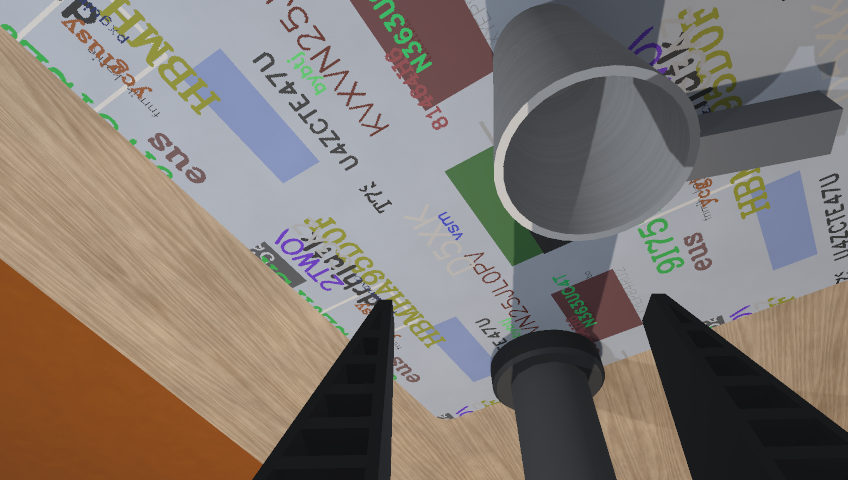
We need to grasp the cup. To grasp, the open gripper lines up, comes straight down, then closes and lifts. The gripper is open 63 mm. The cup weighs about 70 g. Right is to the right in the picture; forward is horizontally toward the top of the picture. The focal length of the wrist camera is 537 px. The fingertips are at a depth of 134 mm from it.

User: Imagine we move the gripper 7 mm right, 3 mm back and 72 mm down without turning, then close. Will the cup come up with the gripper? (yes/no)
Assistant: no

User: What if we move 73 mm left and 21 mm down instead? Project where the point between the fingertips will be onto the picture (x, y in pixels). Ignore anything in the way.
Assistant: (245, 256)

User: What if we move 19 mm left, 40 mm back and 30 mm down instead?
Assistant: (437, 326)

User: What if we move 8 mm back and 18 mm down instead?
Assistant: (507, 284)

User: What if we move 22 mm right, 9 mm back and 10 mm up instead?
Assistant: (609, 366)

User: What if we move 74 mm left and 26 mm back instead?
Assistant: (246, 376)

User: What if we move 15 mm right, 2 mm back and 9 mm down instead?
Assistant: (571, 290)

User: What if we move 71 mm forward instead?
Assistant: (568, 17)
